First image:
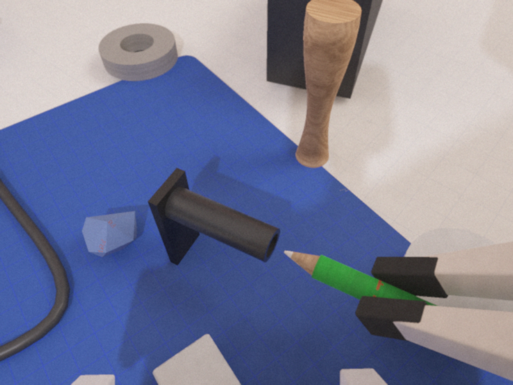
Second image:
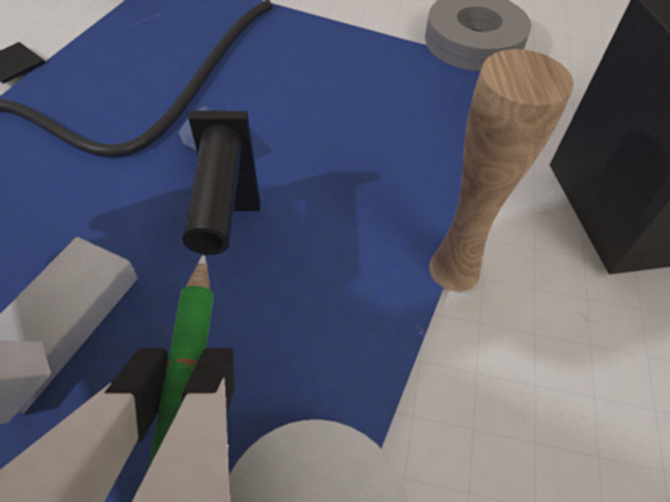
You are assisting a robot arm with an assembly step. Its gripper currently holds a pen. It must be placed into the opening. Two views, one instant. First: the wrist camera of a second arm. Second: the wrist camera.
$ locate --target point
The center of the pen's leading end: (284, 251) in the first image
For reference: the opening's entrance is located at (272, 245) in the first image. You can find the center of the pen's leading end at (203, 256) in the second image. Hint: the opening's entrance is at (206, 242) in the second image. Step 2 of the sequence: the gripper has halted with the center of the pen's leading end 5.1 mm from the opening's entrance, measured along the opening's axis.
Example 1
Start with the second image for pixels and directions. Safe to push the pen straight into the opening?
Yes. It's lined up and straight, so slide it straight in.

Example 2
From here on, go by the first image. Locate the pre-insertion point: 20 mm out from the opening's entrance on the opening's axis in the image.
(322, 267)

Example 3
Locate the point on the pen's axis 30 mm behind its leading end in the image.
(362, 286)

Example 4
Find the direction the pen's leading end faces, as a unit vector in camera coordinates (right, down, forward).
[-0.88, -0.36, 0.30]

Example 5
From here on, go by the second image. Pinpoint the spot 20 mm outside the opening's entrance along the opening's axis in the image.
(196, 300)

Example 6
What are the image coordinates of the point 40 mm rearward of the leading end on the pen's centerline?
(181, 388)

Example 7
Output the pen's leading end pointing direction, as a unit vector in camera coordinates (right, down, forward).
[-0.01, -0.81, 0.58]

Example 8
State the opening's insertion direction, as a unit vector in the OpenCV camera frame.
[-0.02, -0.81, 0.58]

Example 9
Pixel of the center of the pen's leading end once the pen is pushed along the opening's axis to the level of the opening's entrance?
(205, 242)

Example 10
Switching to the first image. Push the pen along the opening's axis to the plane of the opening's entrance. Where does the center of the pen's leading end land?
(272, 246)
